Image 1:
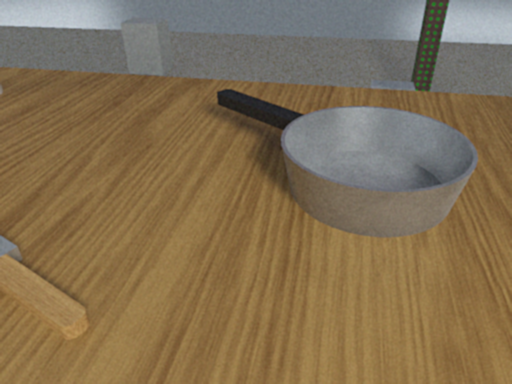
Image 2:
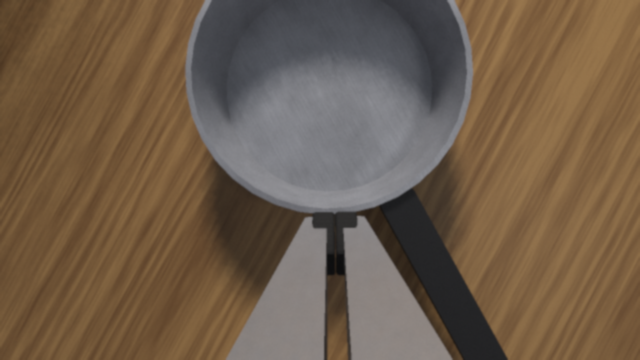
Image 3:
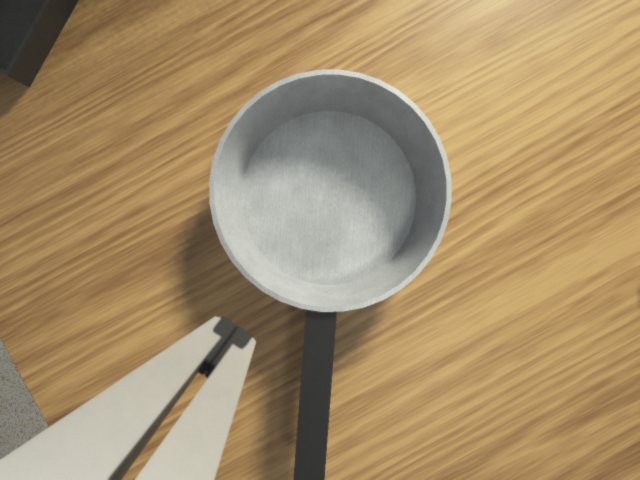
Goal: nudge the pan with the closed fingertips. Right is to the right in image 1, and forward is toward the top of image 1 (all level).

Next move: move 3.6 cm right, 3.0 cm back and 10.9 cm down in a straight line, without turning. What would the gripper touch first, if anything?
Nothing
